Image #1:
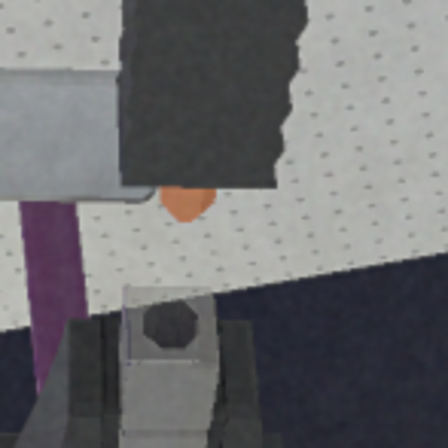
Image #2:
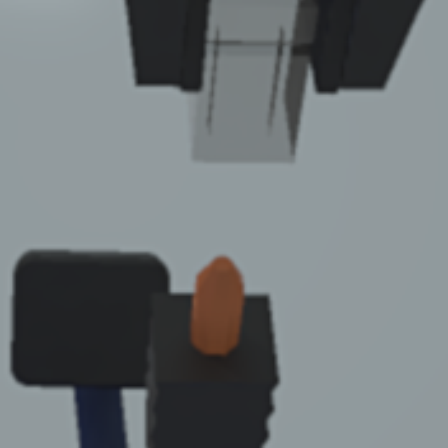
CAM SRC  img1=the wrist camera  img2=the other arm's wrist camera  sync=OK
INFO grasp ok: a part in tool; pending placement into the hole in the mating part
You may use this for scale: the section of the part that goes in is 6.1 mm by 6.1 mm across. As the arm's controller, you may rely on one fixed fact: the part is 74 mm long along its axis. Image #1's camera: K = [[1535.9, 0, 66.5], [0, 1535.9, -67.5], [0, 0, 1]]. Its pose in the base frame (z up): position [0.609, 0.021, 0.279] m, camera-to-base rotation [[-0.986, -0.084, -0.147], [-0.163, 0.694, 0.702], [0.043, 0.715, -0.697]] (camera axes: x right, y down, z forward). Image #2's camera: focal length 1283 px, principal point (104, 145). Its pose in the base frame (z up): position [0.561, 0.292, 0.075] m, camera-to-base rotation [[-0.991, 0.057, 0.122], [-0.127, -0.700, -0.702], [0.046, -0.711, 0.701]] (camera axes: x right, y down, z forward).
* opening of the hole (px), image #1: (171, 323)
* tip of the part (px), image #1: (184, 213)
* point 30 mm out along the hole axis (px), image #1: (189, 175)
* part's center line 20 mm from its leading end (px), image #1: (198, 100)
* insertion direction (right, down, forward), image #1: [-0.02, 0.73, 0.69]
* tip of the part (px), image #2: (222, 263)
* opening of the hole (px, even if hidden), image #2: (238, 131)
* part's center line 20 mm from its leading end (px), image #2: (211, 359)
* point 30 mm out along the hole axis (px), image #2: (218, 299)
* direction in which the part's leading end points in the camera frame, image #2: [0.02, -0.73, -0.68]
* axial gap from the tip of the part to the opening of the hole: 22.9 mm
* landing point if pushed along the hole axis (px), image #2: (238, 131)
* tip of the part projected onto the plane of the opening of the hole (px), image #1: (171, 323)

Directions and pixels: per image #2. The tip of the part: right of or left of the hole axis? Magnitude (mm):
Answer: 0.0 mm
